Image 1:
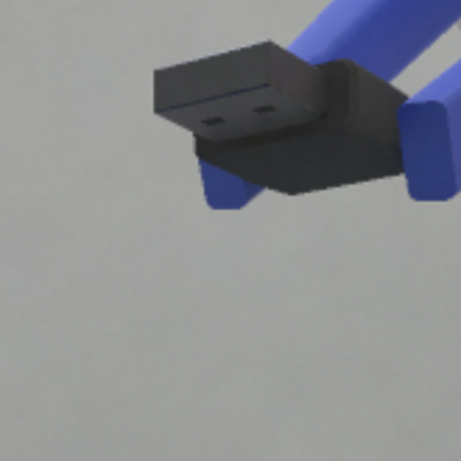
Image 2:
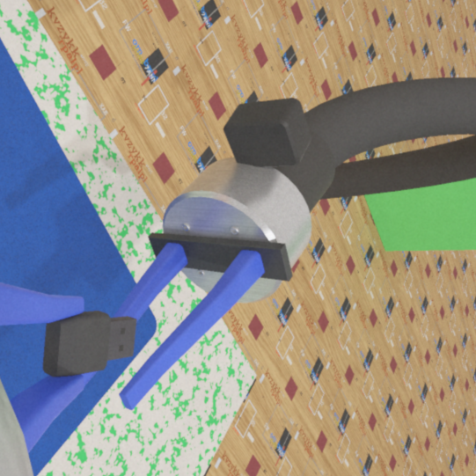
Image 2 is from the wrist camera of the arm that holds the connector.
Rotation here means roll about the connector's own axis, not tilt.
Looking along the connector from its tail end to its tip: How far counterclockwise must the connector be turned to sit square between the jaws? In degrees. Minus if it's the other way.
8
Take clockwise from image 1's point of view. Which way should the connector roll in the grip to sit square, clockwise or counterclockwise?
Clockwise
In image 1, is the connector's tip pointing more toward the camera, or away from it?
Toward
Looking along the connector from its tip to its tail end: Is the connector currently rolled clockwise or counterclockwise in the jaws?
Counterclockwise
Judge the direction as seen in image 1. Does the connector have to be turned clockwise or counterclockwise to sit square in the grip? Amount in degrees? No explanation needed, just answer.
Clockwise, 8°
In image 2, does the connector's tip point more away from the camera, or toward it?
Away
